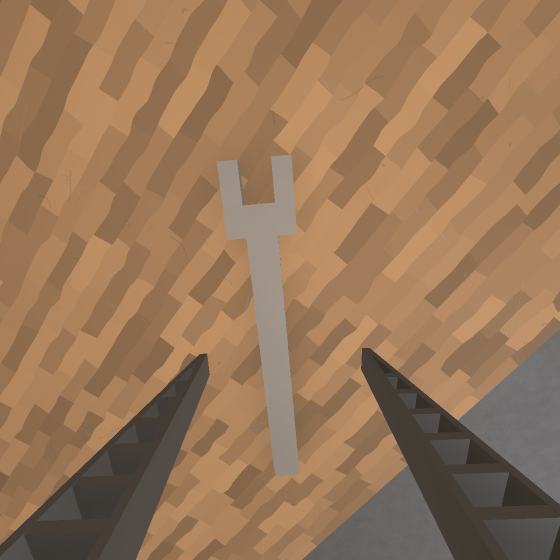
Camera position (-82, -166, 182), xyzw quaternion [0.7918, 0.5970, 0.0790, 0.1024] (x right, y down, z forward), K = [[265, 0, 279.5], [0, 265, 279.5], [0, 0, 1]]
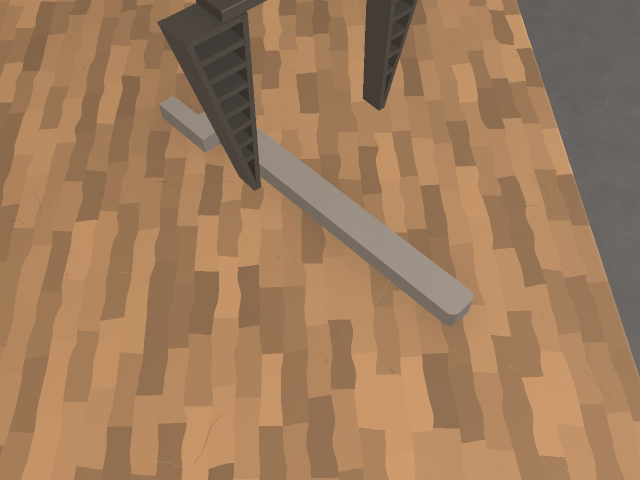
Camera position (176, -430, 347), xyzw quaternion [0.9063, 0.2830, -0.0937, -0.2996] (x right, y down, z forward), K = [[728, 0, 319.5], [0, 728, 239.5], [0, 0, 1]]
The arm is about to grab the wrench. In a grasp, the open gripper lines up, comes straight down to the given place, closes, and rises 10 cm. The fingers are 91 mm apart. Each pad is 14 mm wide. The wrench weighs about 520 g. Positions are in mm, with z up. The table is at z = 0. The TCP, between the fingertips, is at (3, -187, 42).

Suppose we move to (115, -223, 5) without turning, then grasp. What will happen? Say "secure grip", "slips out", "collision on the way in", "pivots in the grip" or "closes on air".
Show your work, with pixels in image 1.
Open fingertips: (224, 463) and (332, 459)
Their height above the table: 5 mm
Way in: clear.
The fingers overlap it by 7 mm from their tips.
Width at the pads: 19 mm
Once gripped, the pads press on it head-on.
Weight: about 520 g
Center of mass: (272, 324), 127 mm horizontally from the middle of where it's gripped
That's more twist than the pads can resist.
Answer: pivots in the grip

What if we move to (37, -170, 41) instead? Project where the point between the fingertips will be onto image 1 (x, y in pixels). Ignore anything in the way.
(325, 400)

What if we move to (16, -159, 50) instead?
(338, 376)

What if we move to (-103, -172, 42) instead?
(254, 170)
